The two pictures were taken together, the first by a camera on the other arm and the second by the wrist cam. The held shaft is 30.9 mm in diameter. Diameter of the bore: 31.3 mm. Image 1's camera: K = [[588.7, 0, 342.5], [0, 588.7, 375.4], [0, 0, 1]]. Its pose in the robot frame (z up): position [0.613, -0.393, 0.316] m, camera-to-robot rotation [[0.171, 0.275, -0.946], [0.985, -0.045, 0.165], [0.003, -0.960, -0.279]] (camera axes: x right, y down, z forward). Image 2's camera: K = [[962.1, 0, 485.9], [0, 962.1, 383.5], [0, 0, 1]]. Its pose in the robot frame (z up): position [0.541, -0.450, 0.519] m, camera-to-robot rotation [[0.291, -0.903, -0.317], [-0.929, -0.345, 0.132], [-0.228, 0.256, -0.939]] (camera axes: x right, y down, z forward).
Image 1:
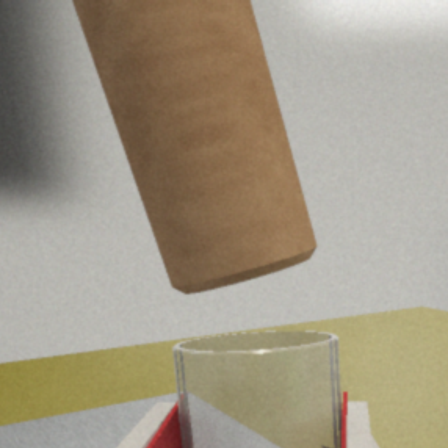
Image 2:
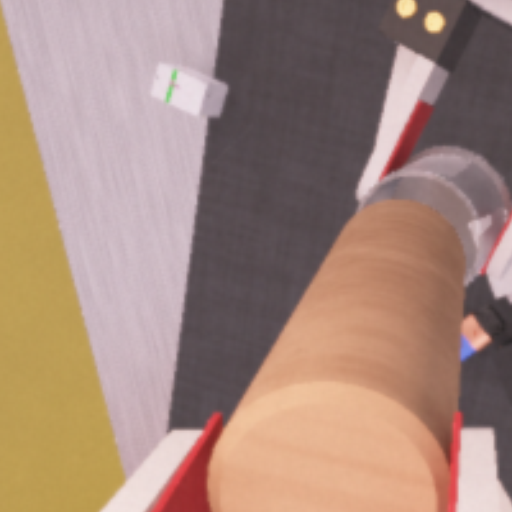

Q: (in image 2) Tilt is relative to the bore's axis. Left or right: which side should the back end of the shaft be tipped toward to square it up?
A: Left
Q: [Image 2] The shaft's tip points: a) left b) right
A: a
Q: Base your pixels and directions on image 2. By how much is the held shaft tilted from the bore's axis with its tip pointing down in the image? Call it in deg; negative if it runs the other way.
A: 0
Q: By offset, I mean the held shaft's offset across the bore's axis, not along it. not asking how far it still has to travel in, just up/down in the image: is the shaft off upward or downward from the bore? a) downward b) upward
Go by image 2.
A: a
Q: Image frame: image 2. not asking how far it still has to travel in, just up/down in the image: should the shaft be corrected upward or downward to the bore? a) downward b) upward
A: b
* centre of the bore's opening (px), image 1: (256, 340)
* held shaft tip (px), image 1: (248, 275)
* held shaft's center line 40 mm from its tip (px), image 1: (184, 68)
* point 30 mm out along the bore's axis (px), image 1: (246, 189)
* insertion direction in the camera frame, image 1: [0.04, 0.98, 0.18]
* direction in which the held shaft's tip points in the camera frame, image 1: [0.26, 0.93, 0.27]
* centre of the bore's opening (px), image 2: (416, 239)
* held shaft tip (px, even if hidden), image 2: (400, 262)
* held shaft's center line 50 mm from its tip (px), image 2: (380, 329)
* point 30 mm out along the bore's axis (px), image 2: (376, 269)
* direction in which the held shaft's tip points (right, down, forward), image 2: [-0.01, -0.37, 0.93]
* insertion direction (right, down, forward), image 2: [0.23, -0.36, 0.90]
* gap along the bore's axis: 13.3 mm
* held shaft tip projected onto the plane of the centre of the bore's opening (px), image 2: (417, 249)
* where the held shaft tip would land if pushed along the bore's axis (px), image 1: (252, 339)
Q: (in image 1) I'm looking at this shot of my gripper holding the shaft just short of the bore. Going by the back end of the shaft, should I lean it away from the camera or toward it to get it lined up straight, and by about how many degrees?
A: Away from the camera, 4°
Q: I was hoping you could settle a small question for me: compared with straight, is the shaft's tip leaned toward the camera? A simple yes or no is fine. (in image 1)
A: No
